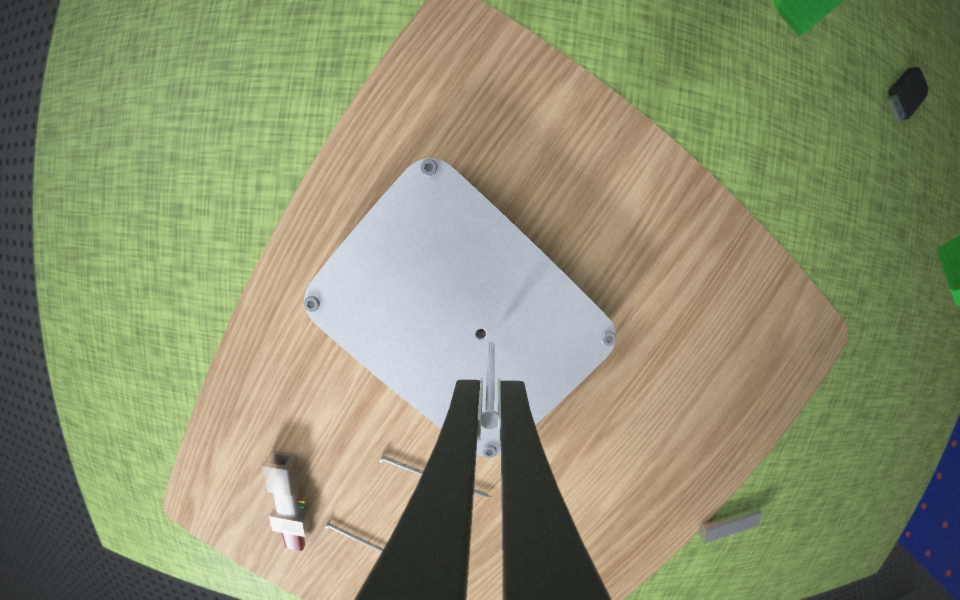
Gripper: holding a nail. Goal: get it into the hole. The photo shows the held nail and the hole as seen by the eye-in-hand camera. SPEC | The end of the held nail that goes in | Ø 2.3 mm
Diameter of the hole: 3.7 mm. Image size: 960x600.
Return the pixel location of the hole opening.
(481, 334)
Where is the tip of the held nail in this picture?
(491, 341)
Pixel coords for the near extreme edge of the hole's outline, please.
(480, 329)
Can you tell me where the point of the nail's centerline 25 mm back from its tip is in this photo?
(490, 370)
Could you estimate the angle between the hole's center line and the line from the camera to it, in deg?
18.1°
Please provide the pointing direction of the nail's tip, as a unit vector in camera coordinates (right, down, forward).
[0.03, -0.26, 0.96]
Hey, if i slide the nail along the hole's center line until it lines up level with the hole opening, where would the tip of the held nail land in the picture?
(490, 338)
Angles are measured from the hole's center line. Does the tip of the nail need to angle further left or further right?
Further left
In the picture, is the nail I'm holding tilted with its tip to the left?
No
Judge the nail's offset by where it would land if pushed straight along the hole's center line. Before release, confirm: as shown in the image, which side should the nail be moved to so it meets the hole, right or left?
Left
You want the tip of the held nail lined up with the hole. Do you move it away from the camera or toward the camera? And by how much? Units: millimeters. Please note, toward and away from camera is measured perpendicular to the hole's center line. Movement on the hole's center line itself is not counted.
toward, 1.9 mm
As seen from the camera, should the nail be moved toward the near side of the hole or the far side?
near
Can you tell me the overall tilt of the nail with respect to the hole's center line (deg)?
3.6°
